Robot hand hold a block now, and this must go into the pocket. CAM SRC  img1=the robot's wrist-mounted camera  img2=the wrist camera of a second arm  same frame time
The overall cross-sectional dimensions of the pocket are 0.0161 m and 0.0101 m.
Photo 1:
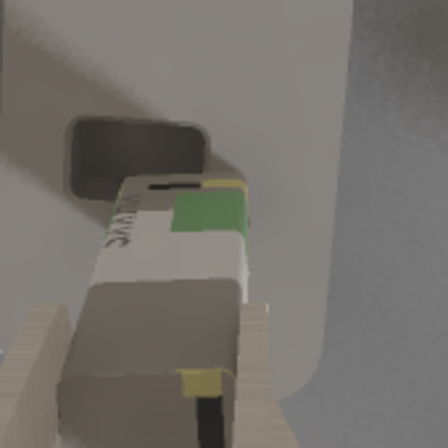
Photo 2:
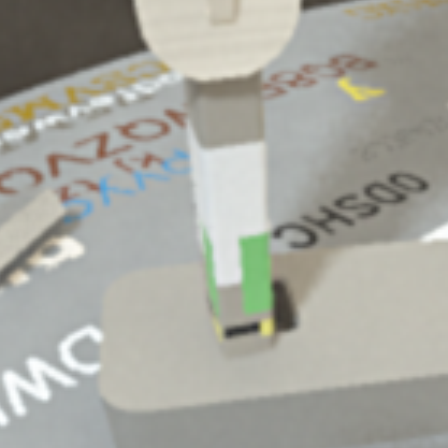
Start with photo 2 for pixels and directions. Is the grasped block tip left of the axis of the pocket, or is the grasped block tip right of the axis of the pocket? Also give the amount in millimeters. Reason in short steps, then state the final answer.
Tip at (239, 326), pocket at (263, 304)
Gap along the axis ≈ 0.5 mm
Pushed straight in, it lands at (239, 328)
Its miss has a component of 25.7 px left
Scale that way ≈ 5.54 px/mm
Offset = 25.7 / 5.54 = 4.6 mm
Answer: 4.6 mm left
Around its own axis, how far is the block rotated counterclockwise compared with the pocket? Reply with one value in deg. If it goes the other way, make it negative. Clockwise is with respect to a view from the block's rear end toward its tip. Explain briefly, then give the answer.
Across its tip, its midline runs from (213, 331) to (264, 321)
Matched to the pocket, that would run from (213, 329) to (265, 323)
So it's rolled about 7° counterclockwise
Answer: 7
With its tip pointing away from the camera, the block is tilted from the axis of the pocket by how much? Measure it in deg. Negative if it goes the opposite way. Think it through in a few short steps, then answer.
If it were straight, the block would be seen about 52° from end-on
It's seen about 52° from end-on
Its rear end leans 52 - 52 = 0°
Answer: 0
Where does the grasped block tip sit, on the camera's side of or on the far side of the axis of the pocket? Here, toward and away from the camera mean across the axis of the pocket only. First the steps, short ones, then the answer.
Photo 2: tip at (239, 326), pocket at (263, 304)
Photo 1: tip at (186, 210), pocket at (136, 165)
Let g be the gap along the axis, d the offset away from photo 2's camera, and s the offset to the right in photo 2
s ≈ -4.6 mm
In photo 2 it looks -3.7 mm out along the axis: 0.8 g + 0.6 d + 0.01 s = -3.7
In photo 1 it looks 7.3 mm across the axis (right is positive): -0.99 d - 0.16 s = 7.3
Solving: g = 0.4 mm, d = -6.6 mm
Answer: Camera's side
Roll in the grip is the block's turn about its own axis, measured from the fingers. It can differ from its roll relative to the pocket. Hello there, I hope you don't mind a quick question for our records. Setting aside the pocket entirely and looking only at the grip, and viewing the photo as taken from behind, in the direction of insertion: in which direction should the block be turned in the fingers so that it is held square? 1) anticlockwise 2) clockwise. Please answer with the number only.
2
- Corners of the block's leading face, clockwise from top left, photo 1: (120, 176), (247, 171), (250, 244), (126, 248)
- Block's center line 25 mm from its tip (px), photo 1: (173, 280)
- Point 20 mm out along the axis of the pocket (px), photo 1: (121, 214)
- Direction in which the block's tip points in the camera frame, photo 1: [0.04, -0.26, 0.96]
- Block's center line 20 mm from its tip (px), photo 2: (231, 228)
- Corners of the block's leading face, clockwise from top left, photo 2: (205, 306), (254, 297), (275, 347), (222, 358)
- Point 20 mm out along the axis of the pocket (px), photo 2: (258, 209)
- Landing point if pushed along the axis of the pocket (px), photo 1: (186, 209)
